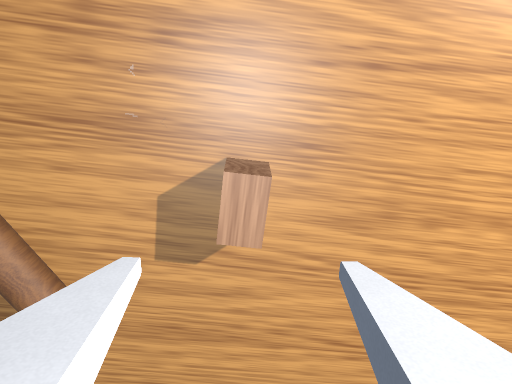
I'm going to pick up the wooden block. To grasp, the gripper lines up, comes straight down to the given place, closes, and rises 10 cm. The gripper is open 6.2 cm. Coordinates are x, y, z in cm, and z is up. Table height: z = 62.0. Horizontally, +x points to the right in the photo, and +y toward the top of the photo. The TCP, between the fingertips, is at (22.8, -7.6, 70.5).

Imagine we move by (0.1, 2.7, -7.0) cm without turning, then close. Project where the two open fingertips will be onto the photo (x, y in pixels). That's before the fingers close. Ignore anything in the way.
(177, 135) and (310, 139)

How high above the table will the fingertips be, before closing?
1.4 cm

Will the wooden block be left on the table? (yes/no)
yes
